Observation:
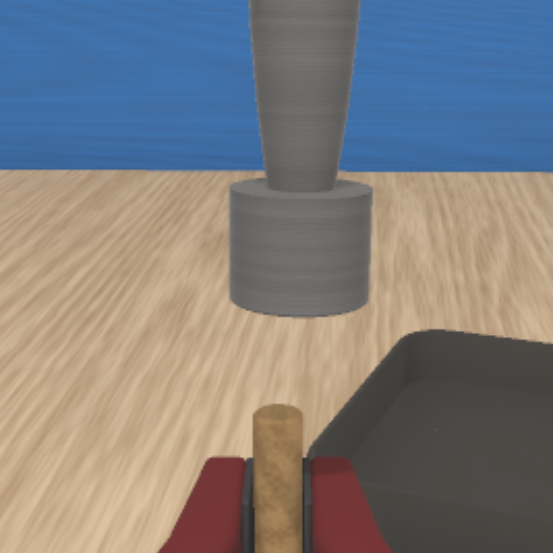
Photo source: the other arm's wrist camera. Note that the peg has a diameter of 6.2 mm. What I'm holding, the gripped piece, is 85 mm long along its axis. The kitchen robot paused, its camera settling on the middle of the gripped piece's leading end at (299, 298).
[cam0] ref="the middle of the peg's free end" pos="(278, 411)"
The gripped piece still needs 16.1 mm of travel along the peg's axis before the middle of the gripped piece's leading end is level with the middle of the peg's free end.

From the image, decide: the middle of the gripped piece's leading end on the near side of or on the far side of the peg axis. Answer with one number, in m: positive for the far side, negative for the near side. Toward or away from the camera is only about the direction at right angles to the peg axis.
-0.0075

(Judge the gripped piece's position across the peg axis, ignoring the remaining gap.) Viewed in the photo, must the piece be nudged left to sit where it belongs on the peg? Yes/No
Yes

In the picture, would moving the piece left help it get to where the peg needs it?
Yes
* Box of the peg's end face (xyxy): [256, 404, 299, 420]
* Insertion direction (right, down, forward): [0.00, 0.97, 0.25]
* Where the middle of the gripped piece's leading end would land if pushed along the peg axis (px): (298, 436)
